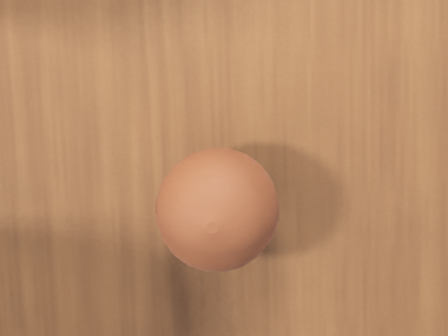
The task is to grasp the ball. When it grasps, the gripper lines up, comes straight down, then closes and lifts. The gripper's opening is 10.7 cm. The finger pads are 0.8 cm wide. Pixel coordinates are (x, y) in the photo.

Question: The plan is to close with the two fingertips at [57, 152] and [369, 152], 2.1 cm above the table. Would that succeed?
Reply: No.
